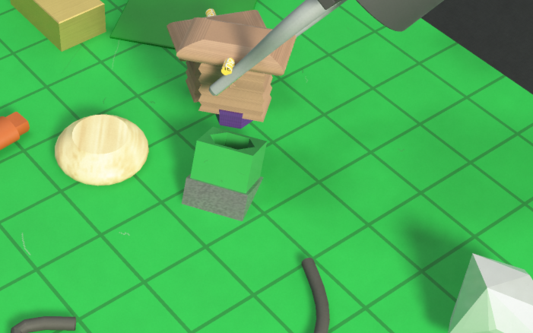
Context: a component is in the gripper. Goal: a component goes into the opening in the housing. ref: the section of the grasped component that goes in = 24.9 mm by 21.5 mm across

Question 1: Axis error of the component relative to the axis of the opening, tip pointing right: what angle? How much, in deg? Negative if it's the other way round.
7
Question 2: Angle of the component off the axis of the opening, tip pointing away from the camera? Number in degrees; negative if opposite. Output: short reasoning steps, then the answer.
If it were straight, the component would be seen about 72° from end-on
It's seen about 49° from end-on
Its back end leans 72 - 49 = 23° toward the camera, so its tip points away from the camera
So: 23
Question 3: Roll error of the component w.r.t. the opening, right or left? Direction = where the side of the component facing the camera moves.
right
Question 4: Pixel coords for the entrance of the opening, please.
[232, 140]
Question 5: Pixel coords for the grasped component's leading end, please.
[234, 115]
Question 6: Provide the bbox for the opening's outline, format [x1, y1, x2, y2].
[210, 132, 254, 149]
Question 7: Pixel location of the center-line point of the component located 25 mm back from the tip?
[235, 80]
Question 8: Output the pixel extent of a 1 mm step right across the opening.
1.8
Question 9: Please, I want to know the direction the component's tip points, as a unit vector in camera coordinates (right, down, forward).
[0.01, 0.74, 0.68]
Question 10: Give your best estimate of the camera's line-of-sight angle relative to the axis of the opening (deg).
71
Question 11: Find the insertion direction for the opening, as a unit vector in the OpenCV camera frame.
[-0.16, 0.93, 0.34]
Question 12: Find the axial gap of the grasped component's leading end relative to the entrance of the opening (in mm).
15.3
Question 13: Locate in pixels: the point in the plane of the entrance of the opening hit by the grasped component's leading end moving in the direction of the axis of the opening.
[230, 140]
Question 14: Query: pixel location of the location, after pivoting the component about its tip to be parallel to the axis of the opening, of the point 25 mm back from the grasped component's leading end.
[242, 72]
